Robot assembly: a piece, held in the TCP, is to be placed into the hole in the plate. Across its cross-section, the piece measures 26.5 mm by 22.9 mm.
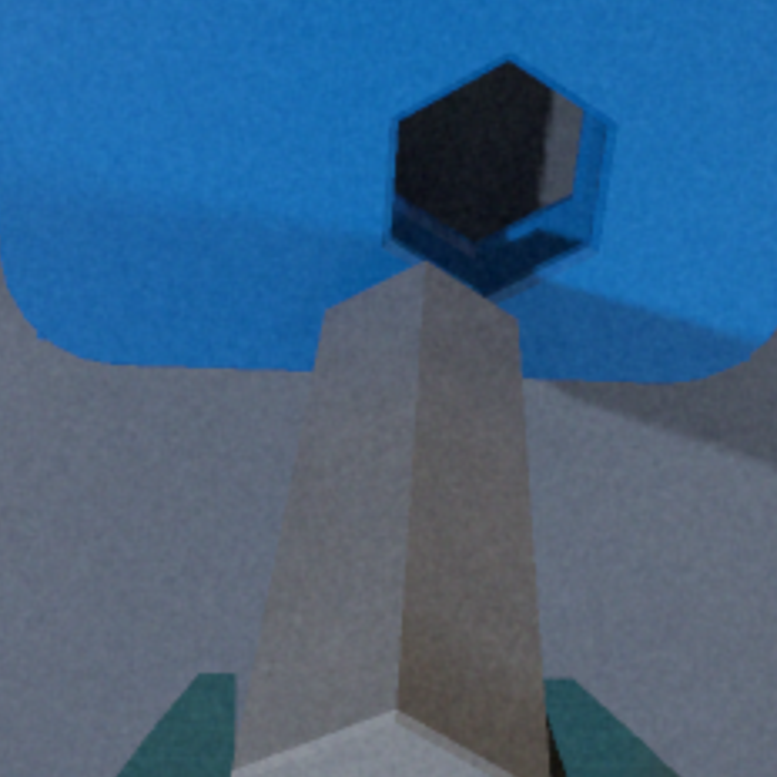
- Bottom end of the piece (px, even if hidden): (416,365)
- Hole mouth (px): (496,187)
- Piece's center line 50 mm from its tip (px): (403,569)
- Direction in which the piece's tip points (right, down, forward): [0.13, -0.58, 0.80]
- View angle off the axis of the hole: 16.9 deg
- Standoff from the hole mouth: 0.0047 m
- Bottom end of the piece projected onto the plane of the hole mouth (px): (415,350)
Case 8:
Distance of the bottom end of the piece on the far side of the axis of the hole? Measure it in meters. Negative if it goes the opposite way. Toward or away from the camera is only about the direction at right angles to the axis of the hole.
0.0181
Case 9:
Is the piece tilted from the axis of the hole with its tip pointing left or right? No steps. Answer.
Right
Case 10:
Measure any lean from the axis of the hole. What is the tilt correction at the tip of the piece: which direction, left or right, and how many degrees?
Left, 2.9°
